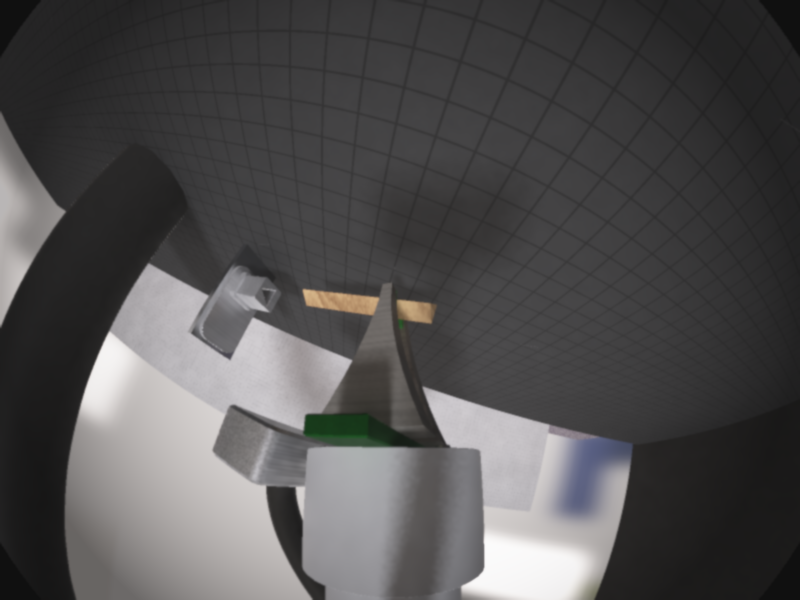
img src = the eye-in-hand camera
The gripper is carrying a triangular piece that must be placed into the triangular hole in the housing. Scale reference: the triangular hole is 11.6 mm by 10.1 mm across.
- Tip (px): (307, 295)
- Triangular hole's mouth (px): (268, 295)
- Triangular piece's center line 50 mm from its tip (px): (381, 304)
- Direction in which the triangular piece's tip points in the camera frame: [-0.91, -0.10, 0.41]
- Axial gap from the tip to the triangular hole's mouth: 33.1 mm
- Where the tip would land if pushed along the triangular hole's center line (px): (271, 290)
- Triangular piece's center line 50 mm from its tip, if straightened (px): (382, 305)
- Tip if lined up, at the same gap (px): (304, 301)

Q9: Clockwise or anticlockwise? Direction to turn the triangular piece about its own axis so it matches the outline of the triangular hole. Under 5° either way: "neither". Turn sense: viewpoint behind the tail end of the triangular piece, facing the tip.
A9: neither

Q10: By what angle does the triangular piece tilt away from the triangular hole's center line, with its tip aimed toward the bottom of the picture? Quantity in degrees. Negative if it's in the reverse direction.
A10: 1

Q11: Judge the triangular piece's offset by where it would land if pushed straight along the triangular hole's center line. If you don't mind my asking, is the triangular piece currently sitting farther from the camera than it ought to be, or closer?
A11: farther

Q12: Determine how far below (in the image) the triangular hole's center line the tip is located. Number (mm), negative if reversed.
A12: -3.7

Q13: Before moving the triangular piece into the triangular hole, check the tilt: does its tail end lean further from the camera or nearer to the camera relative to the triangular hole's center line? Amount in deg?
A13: Nearer, 1°
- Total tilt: 2°
